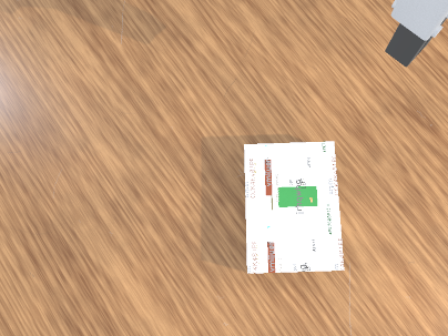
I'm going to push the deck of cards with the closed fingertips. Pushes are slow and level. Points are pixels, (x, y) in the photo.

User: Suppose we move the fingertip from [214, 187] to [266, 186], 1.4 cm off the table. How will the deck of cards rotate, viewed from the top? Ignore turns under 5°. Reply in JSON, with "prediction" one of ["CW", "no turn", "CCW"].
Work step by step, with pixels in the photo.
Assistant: In the photo, it goes mostly right.
The center of mass is at [291, 207].
The push's line passes above the center of mass.
Pushing right, above the center of mass, turns it clockwise.
Answer: {"prediction": "CW"}
